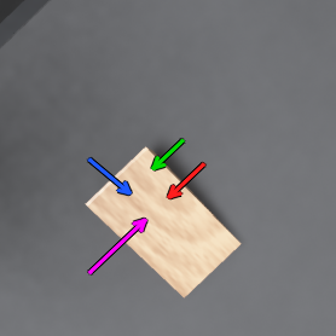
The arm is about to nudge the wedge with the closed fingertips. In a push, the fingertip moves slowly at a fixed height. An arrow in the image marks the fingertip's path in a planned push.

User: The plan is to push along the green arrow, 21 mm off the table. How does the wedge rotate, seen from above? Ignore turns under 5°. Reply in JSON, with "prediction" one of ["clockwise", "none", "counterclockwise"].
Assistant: {"prediction": "counterclockwise"}
